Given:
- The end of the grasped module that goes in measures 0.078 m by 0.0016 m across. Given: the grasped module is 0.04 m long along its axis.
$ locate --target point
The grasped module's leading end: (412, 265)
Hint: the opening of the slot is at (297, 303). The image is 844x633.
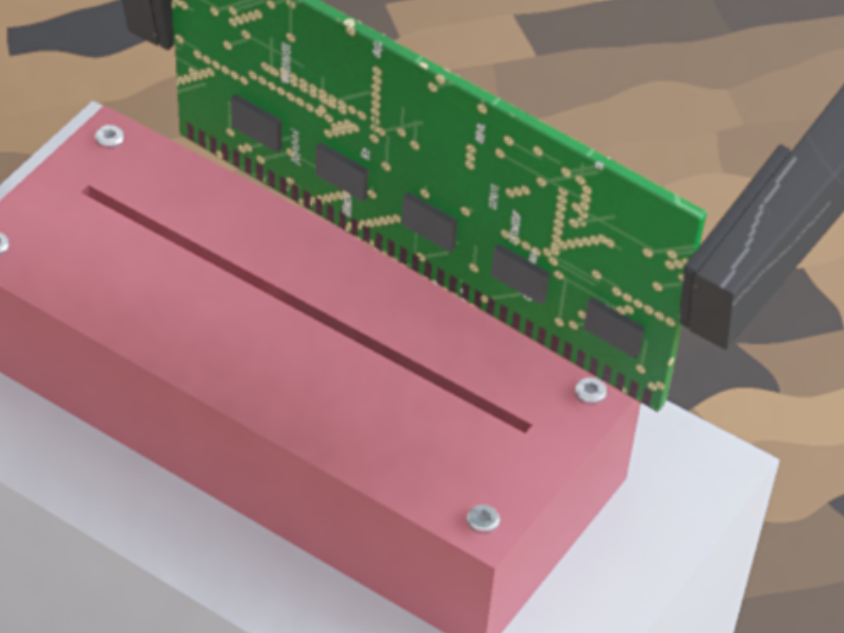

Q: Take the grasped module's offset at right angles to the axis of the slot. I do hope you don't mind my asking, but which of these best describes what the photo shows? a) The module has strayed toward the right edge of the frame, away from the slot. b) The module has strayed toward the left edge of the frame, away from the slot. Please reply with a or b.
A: a

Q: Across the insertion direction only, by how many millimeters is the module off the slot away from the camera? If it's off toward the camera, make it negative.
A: -12.0 mm

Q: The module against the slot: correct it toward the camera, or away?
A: away

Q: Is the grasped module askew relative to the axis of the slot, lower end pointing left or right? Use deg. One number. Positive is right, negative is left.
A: 1

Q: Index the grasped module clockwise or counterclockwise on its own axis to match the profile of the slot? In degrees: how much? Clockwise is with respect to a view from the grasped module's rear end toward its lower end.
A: counterclockwise, 1°

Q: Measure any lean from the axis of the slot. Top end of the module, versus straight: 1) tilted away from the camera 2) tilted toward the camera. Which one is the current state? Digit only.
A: 2

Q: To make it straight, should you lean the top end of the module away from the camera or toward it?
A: away
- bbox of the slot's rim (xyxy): [87, 188, 524, 429]
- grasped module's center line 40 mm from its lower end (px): (425, 64)
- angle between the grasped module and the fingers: 85°
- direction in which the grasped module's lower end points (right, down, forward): [0.04, 0.55, 0.83]
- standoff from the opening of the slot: 22.4 mm
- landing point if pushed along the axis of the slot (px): (403, 373)
